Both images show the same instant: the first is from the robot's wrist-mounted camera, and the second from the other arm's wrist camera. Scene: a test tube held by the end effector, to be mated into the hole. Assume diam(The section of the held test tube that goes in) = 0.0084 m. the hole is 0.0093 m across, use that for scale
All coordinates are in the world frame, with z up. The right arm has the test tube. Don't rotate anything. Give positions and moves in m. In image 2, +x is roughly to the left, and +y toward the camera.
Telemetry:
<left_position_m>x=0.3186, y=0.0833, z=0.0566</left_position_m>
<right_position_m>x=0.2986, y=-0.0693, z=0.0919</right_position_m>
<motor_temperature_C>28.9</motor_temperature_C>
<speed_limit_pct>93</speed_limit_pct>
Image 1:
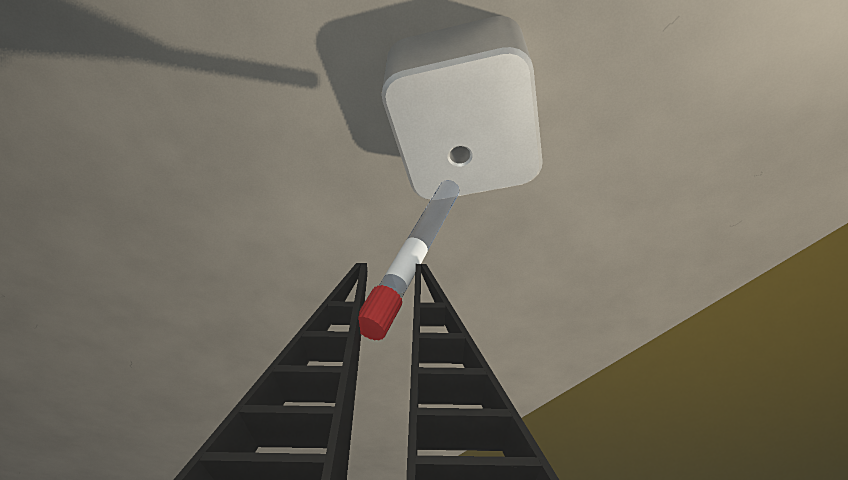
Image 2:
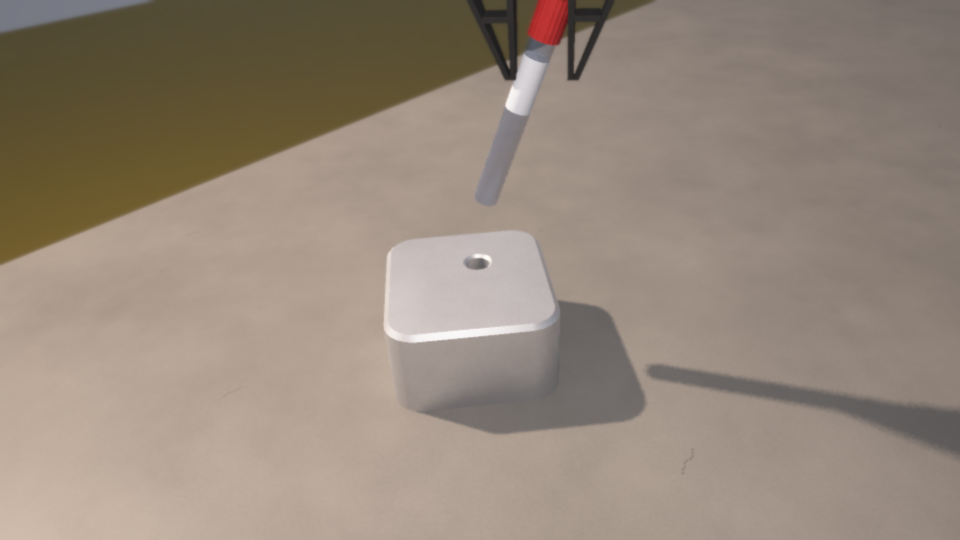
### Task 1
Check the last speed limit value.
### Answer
93%
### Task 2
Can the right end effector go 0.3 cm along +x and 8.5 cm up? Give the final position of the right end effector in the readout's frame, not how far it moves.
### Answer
x=0.3016, y=-0.0693, z=0.1769
